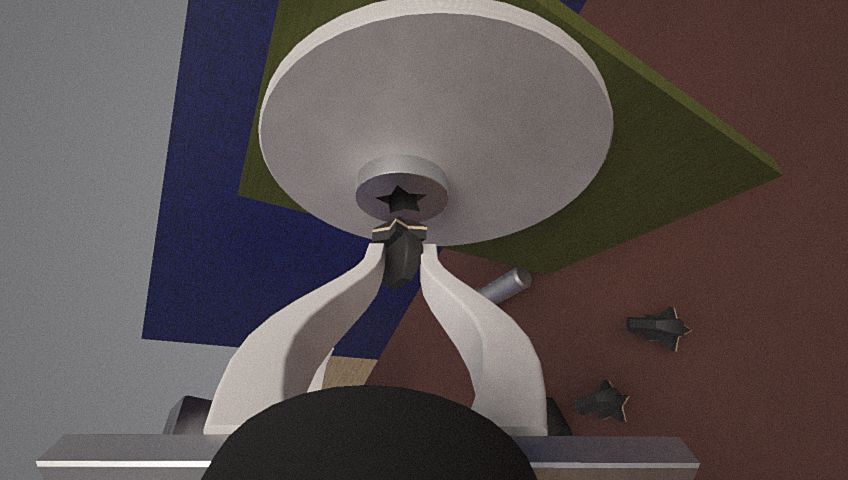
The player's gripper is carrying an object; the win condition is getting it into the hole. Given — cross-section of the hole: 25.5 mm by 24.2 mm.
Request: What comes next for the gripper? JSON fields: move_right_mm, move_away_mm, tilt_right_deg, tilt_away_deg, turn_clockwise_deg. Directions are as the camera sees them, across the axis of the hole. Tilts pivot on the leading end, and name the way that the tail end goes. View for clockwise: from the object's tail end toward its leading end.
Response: {"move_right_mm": 0.0, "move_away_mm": 0.0, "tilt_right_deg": 0, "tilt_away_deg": 0, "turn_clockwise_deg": 0}
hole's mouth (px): [401, 200]
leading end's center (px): [401, 221]
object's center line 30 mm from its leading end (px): [399, 281]
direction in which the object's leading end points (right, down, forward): [0.00, -0.89, 0.46]
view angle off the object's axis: 60°
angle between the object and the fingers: 42°
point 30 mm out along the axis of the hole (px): [400, 257]
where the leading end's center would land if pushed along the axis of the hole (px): [401, 200]
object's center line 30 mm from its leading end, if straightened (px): [399, 281]
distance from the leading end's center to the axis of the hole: 0.0 mm
